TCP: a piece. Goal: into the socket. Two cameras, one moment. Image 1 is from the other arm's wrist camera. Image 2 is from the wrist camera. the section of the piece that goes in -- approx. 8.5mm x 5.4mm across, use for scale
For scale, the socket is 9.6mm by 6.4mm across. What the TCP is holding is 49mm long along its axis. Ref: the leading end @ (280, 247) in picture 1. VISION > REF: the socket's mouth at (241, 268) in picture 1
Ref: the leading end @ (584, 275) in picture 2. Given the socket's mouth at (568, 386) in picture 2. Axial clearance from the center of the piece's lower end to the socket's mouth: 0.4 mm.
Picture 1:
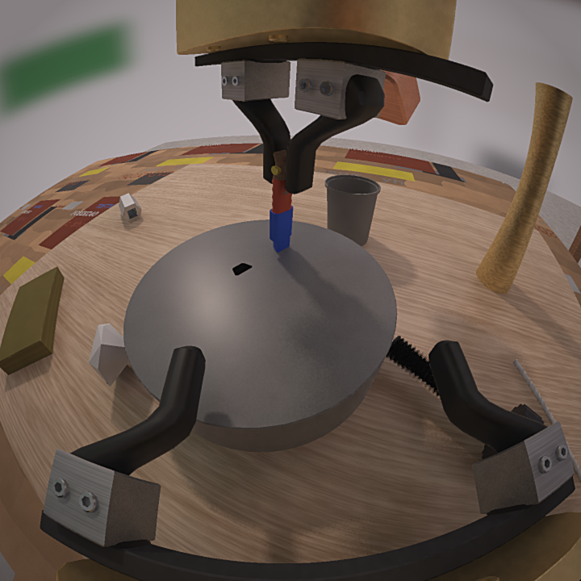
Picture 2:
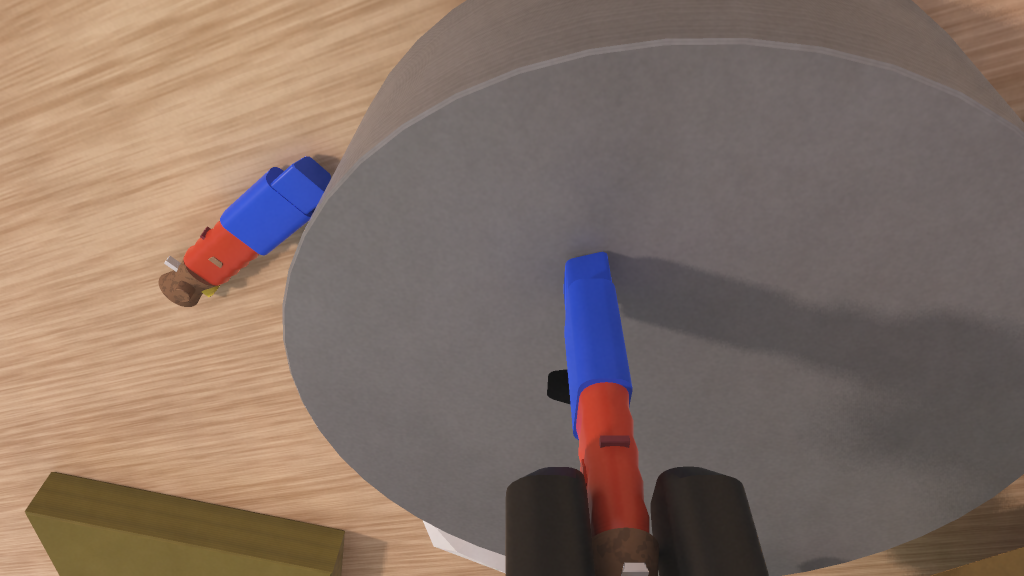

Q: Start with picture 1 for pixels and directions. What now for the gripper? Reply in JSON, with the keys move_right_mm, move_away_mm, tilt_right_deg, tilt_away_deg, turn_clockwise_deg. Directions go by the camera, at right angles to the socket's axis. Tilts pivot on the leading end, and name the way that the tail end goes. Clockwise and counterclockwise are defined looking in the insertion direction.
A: {"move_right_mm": -20.0, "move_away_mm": -12.9, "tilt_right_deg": -4, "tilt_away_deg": 5, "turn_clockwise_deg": 0}
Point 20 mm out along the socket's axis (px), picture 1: (234, 231)
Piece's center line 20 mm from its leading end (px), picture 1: (281, 213)
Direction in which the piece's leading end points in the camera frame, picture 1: [-0.04, 0.69, 0.72]
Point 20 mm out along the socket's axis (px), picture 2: (560, 502)
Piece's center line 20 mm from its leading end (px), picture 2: (599, 394)
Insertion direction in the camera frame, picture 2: [0.11, -0.67, 0.74]
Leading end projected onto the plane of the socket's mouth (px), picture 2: (584, 272)
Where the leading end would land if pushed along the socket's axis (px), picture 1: (280, 247)
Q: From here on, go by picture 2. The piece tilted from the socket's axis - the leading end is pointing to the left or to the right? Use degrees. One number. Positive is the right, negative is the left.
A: -6.6
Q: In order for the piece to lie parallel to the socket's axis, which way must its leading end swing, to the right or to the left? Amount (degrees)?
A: Right, 6.6°
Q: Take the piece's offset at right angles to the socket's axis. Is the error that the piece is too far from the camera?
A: No
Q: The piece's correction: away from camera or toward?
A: Away from the camera.
